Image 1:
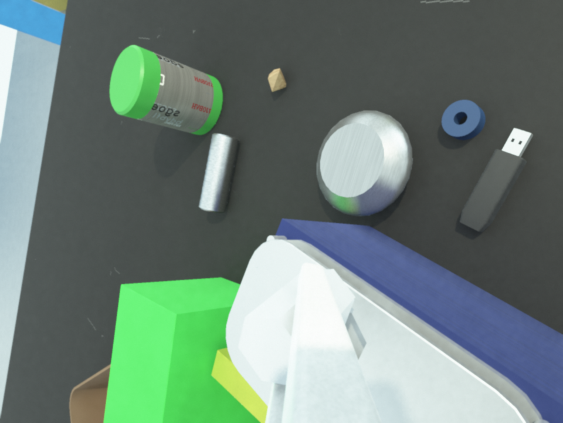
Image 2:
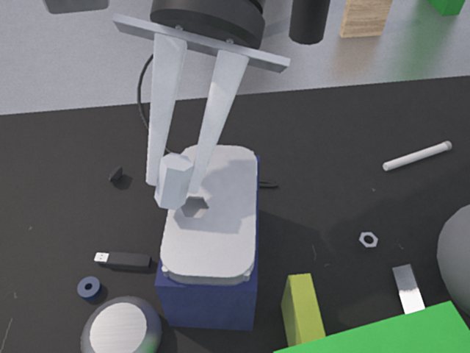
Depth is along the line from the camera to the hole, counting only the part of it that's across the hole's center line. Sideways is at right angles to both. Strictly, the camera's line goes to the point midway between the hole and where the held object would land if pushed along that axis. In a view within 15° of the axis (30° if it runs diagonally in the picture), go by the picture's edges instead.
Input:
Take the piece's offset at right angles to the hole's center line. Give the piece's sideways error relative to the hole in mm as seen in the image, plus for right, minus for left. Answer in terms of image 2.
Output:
-17.4 mm
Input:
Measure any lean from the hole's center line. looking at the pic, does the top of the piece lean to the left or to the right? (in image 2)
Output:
right
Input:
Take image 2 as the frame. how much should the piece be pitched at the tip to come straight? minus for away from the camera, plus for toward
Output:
-13°
